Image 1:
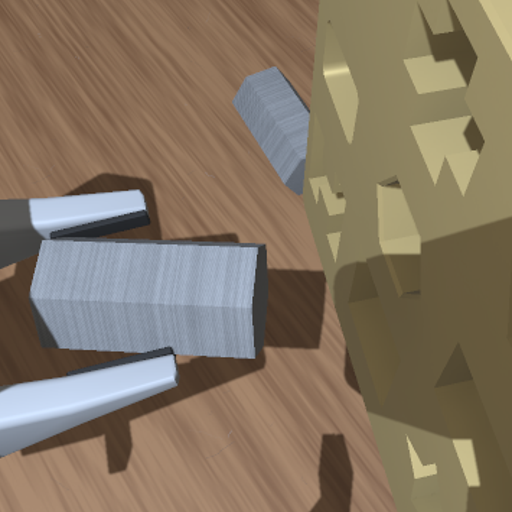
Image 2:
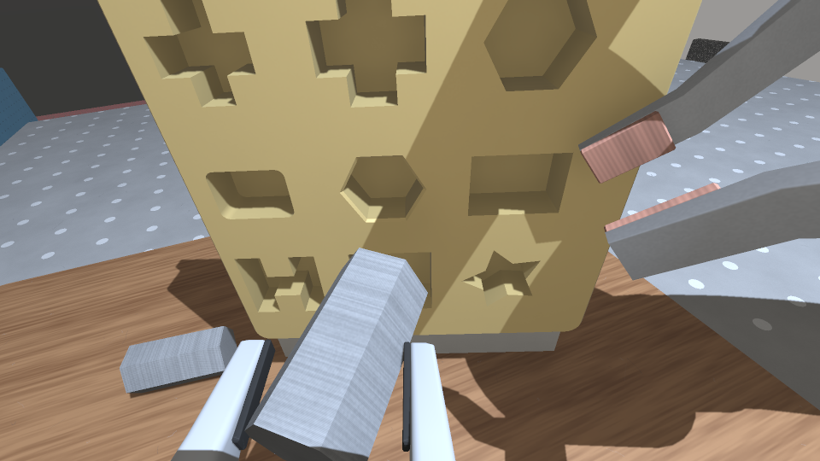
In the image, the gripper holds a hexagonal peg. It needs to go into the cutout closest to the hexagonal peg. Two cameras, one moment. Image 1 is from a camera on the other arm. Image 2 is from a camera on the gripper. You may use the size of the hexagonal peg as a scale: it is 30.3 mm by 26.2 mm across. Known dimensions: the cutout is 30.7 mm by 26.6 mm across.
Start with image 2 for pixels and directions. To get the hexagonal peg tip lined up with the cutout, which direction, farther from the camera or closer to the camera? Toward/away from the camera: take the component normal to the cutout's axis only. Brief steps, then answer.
Image 2: tip at [383, 280], cutout at [382, 191]
Image 1: tip at [260, 299], cutout at [397, 239]
Let g be the gap along the axis, d the offset away from image 2's camera, and s the offset to the right in image 2
s ≈ 3.5 mm
In image 2 it looks 29.0 mm out along the axis: 0.51 g + 0.86 d - 0.02 s = 29.0
In image 1 it looks 35.3 mm out along the axis: 0.96 g + 0.27 d - 0.1 s = 35.3
Solving: g = 33.2 mm, d = 14.1 mm
Answer: Closer
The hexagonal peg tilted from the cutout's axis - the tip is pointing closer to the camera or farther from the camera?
Closer
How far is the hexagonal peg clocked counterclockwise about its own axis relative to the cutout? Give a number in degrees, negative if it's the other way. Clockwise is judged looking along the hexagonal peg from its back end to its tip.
-5
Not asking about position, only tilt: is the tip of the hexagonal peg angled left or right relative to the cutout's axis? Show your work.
Tip at [383, 280]
50 mm back along its center line: [305, 442]
If it were straight, that would be at [368, 445]
The difference has a component of 65.8 px left
At about 4.51 px/mm, that's 65.8 / 4.51 = 14.6 mm
Its back end leans asin(14.6 / 50) = 17° that way, so its tip points right
Answer: Right
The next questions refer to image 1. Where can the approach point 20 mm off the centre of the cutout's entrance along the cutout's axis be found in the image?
[315, 255]
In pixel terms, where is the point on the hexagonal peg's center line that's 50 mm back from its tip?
[64, 290]
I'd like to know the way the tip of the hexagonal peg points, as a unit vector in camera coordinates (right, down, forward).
[0.99, 0.03, -0.12]
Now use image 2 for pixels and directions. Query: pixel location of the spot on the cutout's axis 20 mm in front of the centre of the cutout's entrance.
[379, 221]
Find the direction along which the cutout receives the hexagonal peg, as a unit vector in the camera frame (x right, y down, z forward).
[0.00, -0.60, 0.80]
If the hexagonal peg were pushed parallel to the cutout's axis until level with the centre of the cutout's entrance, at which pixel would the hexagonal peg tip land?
[388, 222]
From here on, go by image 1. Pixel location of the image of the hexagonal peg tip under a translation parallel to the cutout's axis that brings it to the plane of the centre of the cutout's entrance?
[390, 273]
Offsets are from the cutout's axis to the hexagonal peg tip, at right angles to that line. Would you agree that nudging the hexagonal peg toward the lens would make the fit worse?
No
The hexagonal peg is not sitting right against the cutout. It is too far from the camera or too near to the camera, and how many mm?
Too far from the camera, by 12.3 mm.
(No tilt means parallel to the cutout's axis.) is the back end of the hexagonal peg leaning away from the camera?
yes
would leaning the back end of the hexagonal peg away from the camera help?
no
